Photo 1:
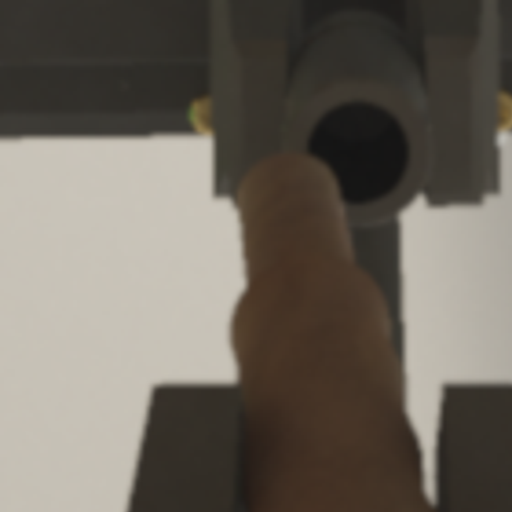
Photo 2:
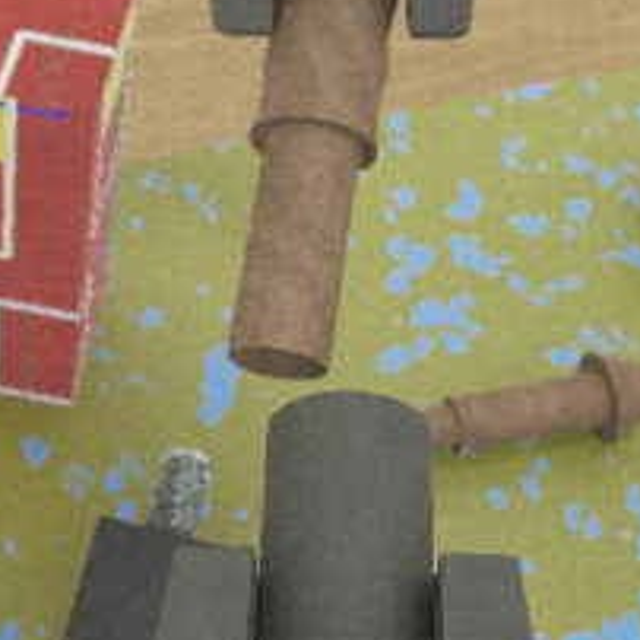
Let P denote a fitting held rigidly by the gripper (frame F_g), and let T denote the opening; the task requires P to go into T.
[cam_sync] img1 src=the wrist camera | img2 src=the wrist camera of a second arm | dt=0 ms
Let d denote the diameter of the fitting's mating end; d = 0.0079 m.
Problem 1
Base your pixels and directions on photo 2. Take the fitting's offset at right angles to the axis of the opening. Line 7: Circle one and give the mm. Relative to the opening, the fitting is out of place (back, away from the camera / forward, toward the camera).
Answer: Forward, toward the camera, 2.2 mm
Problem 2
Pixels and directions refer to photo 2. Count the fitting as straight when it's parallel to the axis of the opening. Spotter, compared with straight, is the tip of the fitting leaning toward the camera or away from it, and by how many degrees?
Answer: Away from the camera, 10°
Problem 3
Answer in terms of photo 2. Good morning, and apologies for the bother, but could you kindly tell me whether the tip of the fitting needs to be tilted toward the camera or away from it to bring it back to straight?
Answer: Toward
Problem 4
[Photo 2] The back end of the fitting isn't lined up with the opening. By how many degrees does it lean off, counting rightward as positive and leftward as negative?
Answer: +6°
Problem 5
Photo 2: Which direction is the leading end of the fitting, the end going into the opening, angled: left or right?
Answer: left
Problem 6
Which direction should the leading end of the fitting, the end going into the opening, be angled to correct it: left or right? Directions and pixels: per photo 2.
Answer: right
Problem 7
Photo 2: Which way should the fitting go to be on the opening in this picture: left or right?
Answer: right
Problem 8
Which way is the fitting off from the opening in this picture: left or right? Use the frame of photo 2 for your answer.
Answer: left
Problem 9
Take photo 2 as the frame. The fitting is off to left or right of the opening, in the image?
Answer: Left
